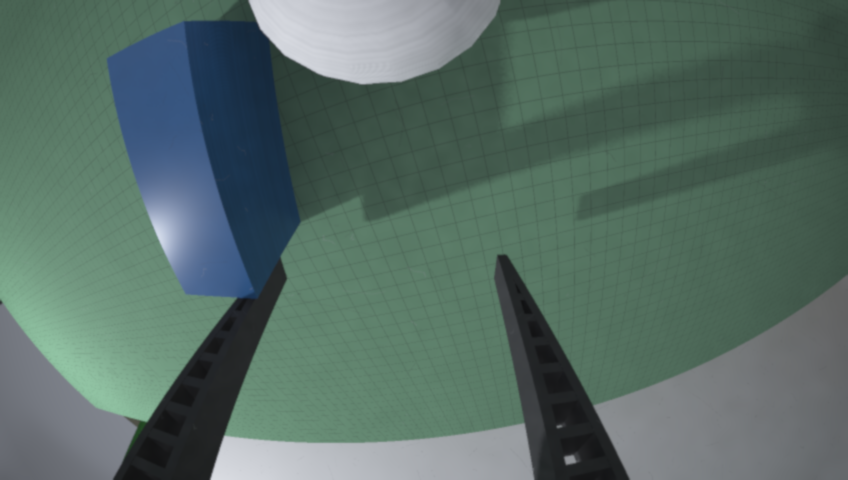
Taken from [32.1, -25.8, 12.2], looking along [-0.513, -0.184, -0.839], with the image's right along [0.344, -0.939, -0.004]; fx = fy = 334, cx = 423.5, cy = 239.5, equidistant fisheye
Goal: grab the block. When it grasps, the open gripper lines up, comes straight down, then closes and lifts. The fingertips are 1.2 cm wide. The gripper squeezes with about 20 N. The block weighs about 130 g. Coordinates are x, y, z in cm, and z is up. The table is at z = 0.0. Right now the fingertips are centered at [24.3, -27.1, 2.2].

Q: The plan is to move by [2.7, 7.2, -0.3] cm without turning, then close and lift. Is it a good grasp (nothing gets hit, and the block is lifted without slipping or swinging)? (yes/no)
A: yes

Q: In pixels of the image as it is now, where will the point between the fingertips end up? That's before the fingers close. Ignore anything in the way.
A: [221, 148]

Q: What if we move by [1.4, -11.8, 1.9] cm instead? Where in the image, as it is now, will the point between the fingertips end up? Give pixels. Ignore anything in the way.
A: [644, 338]

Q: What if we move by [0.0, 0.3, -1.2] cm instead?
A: [382, 247]

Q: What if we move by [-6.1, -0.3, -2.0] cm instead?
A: [363, 329]
